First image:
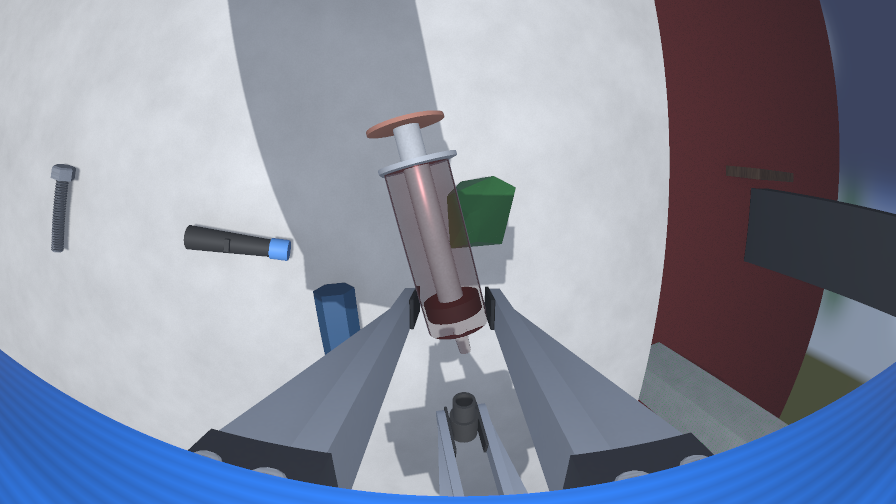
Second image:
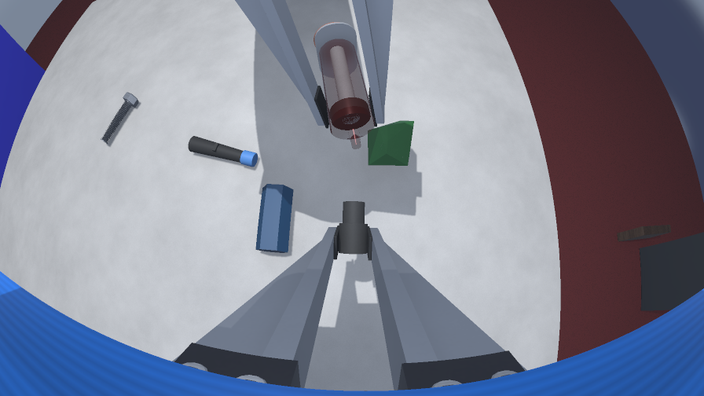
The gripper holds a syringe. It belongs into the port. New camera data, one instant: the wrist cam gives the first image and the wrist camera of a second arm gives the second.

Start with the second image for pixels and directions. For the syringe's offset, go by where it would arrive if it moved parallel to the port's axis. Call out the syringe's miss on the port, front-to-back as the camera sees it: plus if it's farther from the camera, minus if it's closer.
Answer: +1.3 mm

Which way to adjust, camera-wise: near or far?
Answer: Near.

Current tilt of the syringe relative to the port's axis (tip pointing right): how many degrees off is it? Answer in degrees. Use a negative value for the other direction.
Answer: 11

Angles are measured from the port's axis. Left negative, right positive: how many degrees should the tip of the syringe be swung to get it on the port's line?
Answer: -11°

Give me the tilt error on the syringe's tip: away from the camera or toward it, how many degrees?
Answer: Toward the camera, 13°

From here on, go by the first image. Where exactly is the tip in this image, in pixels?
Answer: (465, 351)

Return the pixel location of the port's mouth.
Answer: (464, 400)

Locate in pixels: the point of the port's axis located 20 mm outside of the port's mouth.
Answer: (464, 367)

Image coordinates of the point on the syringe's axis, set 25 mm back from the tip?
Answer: (449, 294)

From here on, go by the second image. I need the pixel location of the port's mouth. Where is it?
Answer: (353, 202)

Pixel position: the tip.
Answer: (356, 146)

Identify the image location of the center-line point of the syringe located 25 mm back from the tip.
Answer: (348, 108)

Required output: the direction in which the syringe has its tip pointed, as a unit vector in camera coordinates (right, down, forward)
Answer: [0.16, 0.93, -0.34]

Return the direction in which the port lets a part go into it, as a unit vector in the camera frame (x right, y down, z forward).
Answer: [-0.02, 0.99, -0.12]

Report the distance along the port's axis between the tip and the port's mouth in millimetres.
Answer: 27.8 mm

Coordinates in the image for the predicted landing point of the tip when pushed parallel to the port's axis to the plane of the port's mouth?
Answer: (355, 202)

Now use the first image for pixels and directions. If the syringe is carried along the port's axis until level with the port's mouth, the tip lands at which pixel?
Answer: (465, 397)

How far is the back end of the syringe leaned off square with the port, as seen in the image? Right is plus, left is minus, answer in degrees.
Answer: -13°

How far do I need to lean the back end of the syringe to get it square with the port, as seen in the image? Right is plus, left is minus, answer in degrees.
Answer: 13°
